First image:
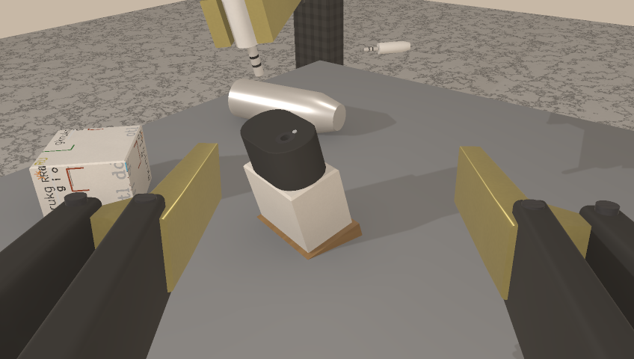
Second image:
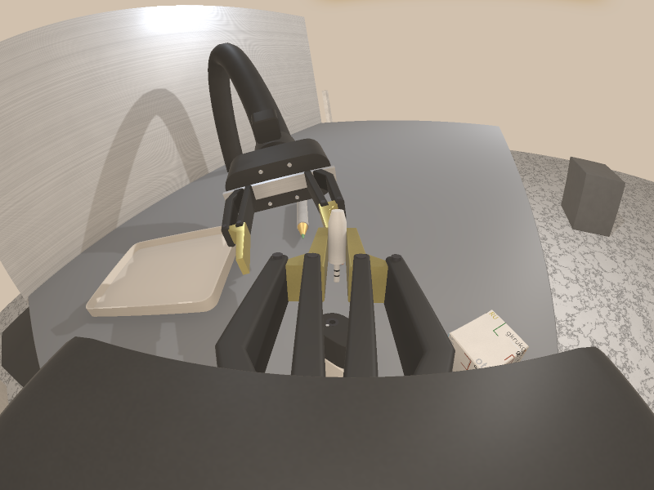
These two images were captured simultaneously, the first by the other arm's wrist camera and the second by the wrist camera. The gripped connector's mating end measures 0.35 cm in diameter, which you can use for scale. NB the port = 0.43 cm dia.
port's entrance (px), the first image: [285, 137]
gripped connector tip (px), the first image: [259, 75]
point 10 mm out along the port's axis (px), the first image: [278, 117]
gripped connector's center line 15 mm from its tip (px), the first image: [248, 39]
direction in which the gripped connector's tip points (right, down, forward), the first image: [0.21, 0.76, 0.61]
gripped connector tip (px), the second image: [336, 281]
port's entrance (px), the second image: [332, 322]
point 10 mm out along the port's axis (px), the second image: [332, 310]
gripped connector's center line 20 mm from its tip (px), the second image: [337, 251]
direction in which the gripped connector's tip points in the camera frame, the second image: [0.00, 0.93, 0.36]
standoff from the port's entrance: 30.3 mm
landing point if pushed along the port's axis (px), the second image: [334, 320]
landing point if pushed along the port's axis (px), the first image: [280, 140]
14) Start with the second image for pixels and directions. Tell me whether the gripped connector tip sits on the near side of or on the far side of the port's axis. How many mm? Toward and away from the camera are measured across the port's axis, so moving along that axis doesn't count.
1.7 mm to the far side
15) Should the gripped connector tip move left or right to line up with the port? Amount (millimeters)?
1.5 mm left
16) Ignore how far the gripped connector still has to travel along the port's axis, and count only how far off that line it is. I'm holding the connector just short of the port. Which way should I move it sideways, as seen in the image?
Left.
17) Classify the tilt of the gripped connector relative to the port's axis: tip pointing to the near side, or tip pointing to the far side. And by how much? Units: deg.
1° to the near side
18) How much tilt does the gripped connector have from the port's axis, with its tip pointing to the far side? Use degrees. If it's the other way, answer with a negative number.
-1
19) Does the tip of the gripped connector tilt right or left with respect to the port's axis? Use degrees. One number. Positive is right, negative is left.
+1
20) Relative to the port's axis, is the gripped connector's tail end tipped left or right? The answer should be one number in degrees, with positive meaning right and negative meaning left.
-1
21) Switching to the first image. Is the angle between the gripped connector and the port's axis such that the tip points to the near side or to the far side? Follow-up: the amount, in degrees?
2° to the far side
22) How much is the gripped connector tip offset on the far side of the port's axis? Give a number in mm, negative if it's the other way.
-0.9
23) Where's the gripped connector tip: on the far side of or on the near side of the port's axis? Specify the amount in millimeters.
0.9 mm to the near side
